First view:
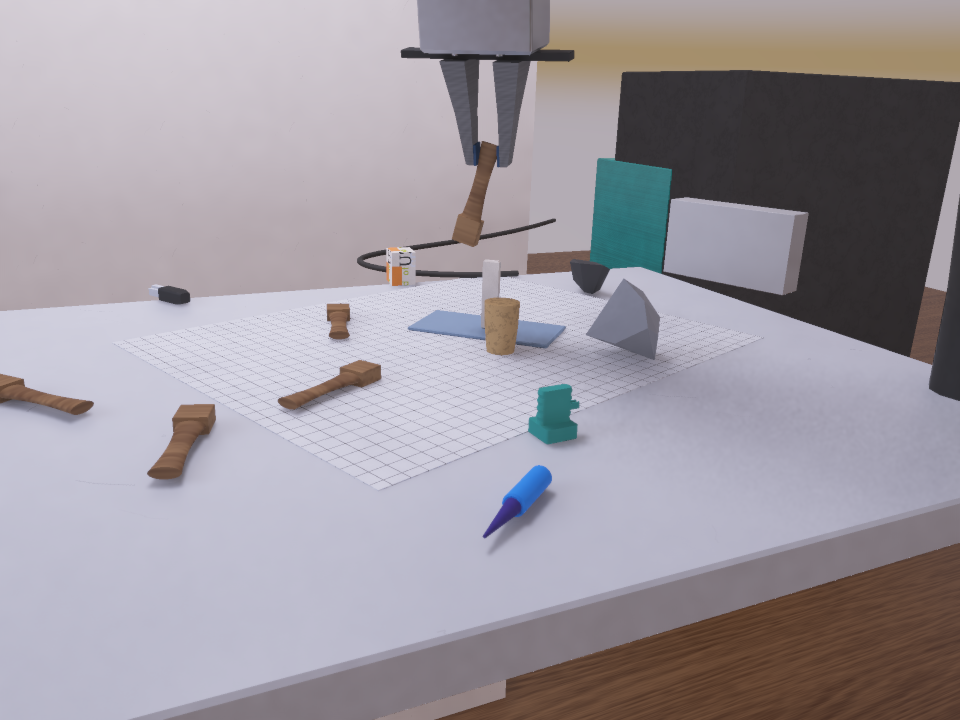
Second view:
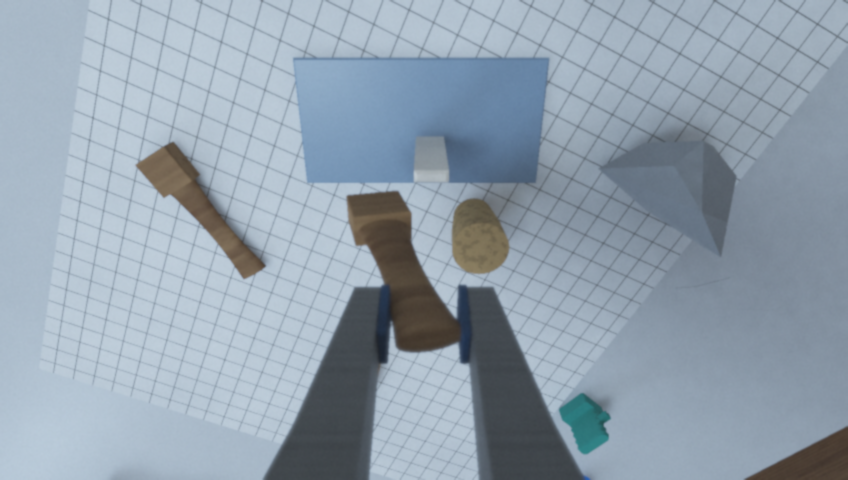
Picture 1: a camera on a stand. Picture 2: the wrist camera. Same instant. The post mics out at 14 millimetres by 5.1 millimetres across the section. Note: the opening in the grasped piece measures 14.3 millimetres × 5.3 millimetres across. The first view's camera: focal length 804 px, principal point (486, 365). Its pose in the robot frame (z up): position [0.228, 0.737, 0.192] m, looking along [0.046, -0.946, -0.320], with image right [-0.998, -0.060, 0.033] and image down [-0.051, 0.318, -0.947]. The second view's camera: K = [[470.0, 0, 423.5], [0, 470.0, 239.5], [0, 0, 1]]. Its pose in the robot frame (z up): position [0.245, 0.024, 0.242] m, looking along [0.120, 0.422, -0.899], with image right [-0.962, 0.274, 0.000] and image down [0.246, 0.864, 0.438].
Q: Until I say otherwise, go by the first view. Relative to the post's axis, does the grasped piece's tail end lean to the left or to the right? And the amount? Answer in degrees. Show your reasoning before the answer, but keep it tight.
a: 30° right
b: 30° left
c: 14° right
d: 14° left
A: Leading end at (464, 242)
50 mm back along its center line: (480, 183)
If it were straight, that would be at (466, 179)
The difference has a component of 14.8 px to the right
At about 1.25 px/mm, that's 14.8 / 1.25 = 11.8 mm
Its tail end leans asin(11.8 / 50) = 14° that way, so its leading end points to the left
Answer: c
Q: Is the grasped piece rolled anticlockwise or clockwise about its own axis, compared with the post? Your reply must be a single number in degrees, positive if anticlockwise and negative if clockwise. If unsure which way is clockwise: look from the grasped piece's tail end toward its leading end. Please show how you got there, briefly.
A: Across its leading end, its midline runs from (453, 238) to (475, 246)
Matched to the post, that would run from (453, 238) to (475, 246)
So it's rolled about 0°
Answer: 0
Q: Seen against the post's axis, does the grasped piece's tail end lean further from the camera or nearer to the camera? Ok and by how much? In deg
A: Nearer, 6°
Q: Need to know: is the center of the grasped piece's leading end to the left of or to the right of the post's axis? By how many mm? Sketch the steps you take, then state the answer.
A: Leading end at (464, 242), post at (492, 260)
Gap along the axis ≈ 14.0 mm
Pushed straight on, it lands at (464, 259)
Its miss has a component of 27.8 px to the left
Scale that way ≈ 1.21 px/mm
Offset = 27.8 / 1.21 = 23.0 mm
Answer: Left, 23.0 mm
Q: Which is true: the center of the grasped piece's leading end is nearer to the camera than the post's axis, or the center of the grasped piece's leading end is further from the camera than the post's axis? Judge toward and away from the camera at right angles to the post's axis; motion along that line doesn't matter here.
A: Further
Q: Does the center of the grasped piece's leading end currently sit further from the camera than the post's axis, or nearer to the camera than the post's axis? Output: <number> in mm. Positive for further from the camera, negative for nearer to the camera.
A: 1.3
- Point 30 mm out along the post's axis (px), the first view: (493, 223)
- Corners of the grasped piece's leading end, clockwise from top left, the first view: (451, 239), (456, 236), (477, 245), (473, 247)
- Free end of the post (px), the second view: (431, 177)
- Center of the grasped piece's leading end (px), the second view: (373, 205)
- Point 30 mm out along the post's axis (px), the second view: (432, 205)
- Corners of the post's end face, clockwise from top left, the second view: (416, 174), (445, 174), (445, 180), (417, 180)
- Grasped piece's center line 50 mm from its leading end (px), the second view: (401, 271)
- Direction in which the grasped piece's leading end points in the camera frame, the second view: [-0.26, -0.44, 0.86]
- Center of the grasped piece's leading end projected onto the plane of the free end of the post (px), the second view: (376, 192)
